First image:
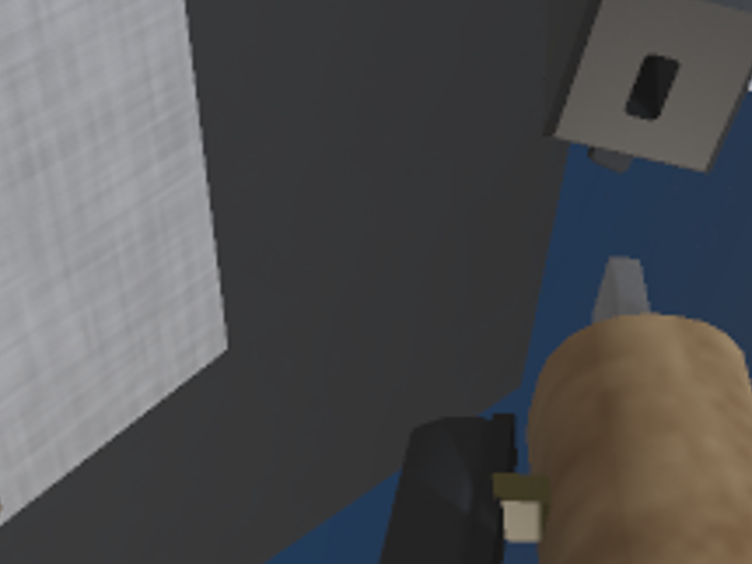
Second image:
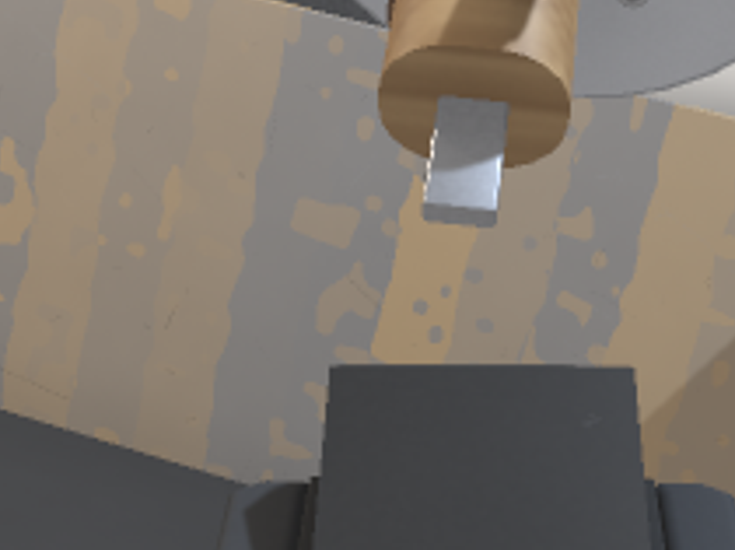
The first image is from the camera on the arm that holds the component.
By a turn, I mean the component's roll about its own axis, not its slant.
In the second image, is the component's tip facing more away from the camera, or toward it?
Toward

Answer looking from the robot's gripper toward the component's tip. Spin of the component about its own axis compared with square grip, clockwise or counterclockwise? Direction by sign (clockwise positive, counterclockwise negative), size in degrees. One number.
13.3

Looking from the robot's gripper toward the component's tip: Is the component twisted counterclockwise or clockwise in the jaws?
Clockwise
